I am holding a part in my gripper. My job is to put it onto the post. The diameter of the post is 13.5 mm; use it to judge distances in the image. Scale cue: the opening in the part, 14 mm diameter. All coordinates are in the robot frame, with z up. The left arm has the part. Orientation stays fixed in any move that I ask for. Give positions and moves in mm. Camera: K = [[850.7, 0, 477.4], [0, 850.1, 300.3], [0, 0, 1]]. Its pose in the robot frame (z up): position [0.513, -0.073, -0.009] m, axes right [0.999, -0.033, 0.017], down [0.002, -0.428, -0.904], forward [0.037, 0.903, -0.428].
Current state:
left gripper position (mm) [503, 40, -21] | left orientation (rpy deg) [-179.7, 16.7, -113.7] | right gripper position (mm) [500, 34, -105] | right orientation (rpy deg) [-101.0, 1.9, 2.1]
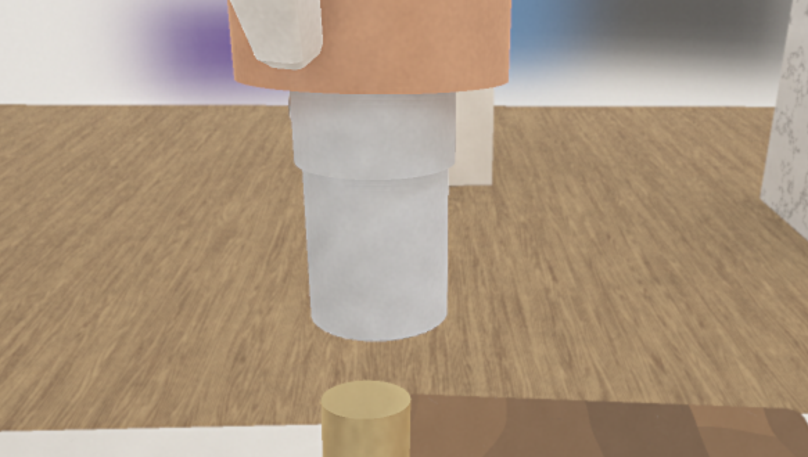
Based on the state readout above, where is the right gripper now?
[500, 34, -105]
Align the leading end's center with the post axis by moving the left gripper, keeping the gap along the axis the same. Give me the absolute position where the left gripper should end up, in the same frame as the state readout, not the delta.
[501, 42, -21]
